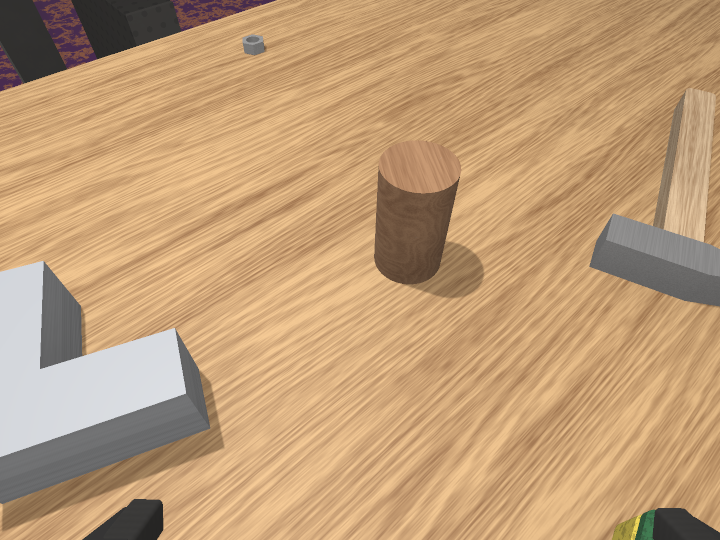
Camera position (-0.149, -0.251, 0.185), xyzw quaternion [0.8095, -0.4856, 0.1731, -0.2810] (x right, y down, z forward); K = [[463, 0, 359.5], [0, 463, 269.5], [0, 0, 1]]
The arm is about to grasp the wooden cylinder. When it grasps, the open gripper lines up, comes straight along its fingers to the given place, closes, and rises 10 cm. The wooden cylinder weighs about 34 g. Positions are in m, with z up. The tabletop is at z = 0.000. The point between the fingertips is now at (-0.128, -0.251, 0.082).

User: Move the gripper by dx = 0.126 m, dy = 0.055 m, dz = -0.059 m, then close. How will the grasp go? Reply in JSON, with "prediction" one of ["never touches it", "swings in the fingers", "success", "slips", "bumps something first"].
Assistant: {"prediction": "success"}

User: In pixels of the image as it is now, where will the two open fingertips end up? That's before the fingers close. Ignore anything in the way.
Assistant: (299, 225) and (501, 228)

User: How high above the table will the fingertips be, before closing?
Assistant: 0.023 m

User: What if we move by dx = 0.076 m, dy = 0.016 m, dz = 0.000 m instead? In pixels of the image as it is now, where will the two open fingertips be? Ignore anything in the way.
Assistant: (300, 237) and (623, 242)

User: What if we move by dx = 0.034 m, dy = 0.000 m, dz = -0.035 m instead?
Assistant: (281, 428) and (607, 433)
